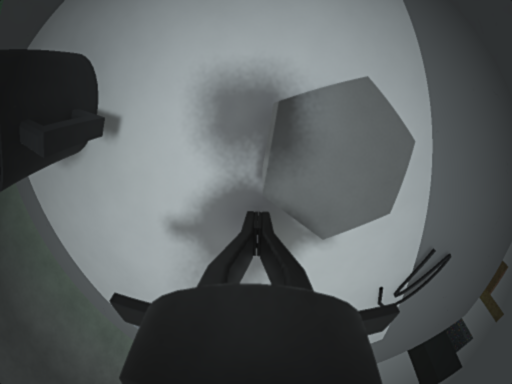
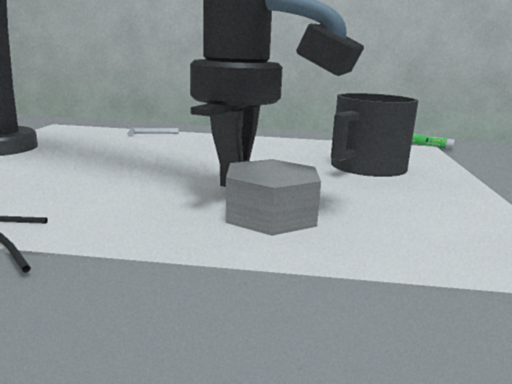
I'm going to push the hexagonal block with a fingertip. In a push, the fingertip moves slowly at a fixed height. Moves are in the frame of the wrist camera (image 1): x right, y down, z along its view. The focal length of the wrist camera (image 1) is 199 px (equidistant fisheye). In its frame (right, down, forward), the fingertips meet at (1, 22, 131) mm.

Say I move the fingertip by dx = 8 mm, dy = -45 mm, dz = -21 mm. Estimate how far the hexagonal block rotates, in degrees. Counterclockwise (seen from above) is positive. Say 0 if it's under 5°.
-30
